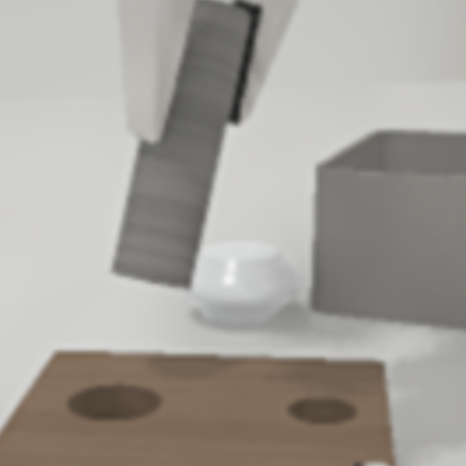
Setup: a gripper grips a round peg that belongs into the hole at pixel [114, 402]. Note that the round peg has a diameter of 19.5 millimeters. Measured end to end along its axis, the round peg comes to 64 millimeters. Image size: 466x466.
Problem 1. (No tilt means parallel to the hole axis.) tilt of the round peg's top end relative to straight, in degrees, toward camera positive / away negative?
-18.4°

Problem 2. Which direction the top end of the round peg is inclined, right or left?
It is inclined to the right.

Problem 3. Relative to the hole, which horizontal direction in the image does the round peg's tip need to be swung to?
Right

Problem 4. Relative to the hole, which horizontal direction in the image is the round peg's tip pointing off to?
Left

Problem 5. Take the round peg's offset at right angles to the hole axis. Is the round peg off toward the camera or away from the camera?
away from the camera

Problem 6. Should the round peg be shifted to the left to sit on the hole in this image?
Yes

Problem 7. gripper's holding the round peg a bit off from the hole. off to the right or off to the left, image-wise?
to the right
